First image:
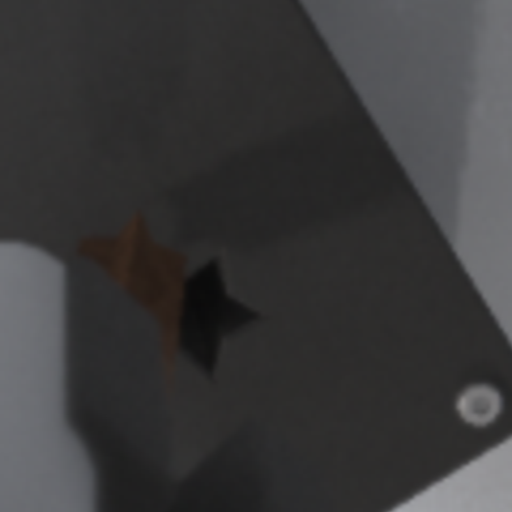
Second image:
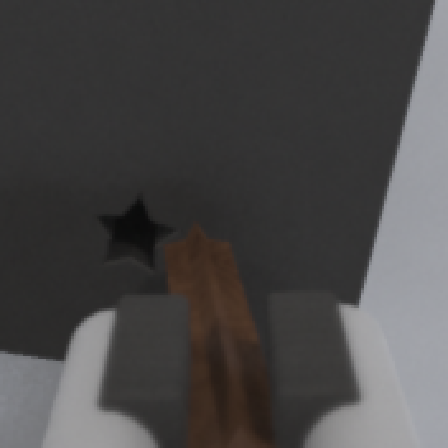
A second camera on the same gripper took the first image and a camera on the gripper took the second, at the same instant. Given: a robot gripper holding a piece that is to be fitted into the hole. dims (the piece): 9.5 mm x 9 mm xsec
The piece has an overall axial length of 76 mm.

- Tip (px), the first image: (131, 261)
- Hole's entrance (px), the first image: (196, 315)
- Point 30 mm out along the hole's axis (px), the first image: (231, 439)
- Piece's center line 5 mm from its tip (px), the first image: (128, 280)
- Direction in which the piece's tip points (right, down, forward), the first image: [0.02, -0.43, 0.90]
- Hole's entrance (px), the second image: (134, 236)
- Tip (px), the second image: (196, 253)
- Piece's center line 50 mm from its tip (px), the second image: (221, 374)
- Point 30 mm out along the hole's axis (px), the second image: (118, 318)
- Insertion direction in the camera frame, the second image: [-0.06, -0.47, 0.88]
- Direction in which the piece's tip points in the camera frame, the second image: [-0.13, -0.38, 0.92]
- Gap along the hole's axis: 5.8 mm
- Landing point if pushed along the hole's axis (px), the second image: (197, 239)
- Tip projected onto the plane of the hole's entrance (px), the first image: (127, 242)

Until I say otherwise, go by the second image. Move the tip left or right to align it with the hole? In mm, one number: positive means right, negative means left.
-9.6

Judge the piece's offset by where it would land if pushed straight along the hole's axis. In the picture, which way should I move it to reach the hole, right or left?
left

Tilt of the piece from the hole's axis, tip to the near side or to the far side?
Far side

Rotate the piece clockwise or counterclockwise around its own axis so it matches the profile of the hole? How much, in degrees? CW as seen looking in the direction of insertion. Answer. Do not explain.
Clockwise, 12°

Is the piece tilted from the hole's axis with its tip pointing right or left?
Left

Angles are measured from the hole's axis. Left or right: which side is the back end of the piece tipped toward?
Right
